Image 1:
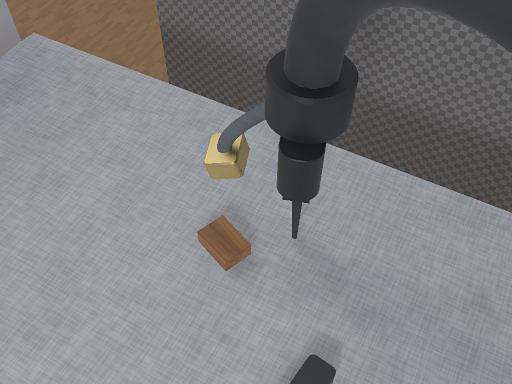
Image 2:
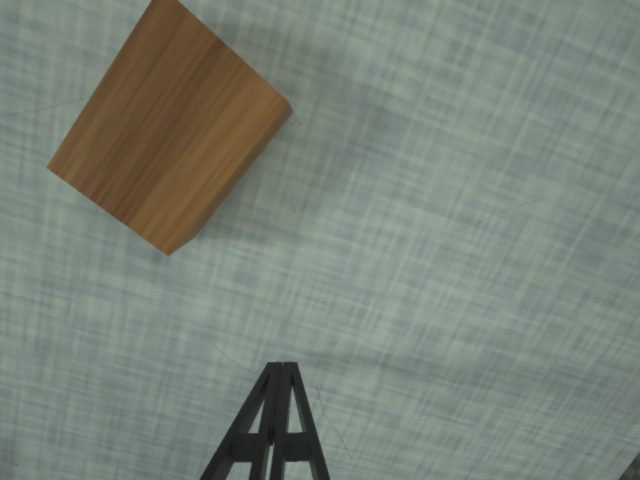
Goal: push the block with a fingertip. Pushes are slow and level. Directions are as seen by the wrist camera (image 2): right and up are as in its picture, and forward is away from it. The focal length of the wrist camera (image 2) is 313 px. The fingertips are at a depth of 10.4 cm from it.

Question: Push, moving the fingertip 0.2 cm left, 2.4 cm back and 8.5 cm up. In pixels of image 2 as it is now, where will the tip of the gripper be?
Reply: (263, 77)

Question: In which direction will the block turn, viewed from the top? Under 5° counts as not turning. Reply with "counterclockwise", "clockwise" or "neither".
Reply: counterclockwise

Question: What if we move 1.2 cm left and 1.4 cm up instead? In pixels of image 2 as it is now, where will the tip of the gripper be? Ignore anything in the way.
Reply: (247, 326)

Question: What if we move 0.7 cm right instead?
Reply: (303, 370)

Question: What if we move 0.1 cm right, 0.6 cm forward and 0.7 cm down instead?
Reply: (287, 382)

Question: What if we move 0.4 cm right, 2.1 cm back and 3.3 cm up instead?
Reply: (287, 277)
